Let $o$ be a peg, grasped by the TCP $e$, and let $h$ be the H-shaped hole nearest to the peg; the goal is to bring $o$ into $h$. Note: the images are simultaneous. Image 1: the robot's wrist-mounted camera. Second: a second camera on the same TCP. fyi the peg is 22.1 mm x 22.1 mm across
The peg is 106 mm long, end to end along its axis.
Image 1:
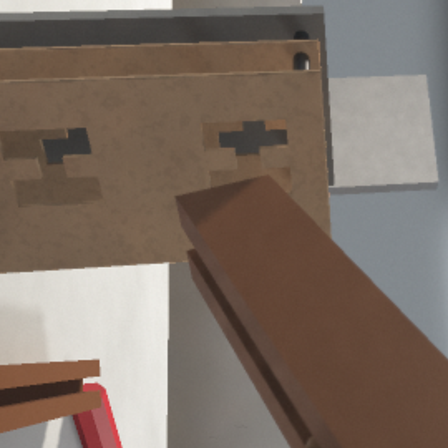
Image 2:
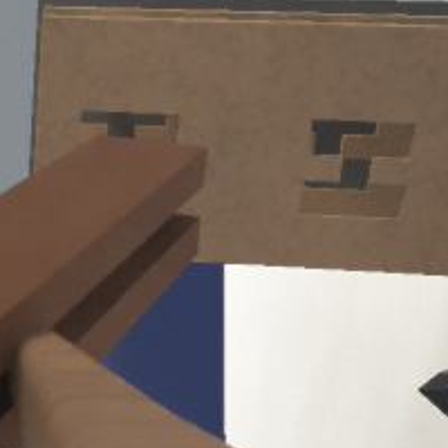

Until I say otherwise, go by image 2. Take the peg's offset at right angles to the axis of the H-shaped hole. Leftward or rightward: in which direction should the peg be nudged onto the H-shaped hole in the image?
Leftward

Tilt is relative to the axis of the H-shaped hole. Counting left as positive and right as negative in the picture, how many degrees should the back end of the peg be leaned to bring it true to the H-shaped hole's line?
-22°

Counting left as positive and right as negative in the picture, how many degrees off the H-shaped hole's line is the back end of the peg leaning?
22°

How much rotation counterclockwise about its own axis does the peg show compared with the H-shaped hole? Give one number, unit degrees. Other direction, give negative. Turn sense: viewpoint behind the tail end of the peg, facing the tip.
1

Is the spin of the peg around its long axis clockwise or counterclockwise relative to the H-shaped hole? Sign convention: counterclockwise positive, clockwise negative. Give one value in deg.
1

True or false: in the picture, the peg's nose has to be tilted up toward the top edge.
False

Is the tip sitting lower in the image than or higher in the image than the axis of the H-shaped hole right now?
Higher

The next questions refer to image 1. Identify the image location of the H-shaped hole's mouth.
(247, 159)

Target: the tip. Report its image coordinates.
(230, 227)

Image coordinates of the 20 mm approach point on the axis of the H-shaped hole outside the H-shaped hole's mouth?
(243, 193)

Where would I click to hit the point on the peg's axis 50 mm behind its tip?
(310, 333)

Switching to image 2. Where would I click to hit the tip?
(147, 194)

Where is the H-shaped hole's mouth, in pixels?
(126, 160)

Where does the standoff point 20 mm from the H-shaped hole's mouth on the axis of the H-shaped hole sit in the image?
(132, 180)

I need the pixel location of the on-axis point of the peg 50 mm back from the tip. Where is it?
(50, 273)

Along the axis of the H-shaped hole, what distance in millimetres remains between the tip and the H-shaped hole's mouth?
35 mm

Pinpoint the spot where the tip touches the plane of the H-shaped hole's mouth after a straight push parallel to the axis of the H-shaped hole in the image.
(136, 156)

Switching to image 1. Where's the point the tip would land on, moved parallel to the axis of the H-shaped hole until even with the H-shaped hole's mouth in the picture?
(240, 162)

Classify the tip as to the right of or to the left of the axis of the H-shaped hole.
Left

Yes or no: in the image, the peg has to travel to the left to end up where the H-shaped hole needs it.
No
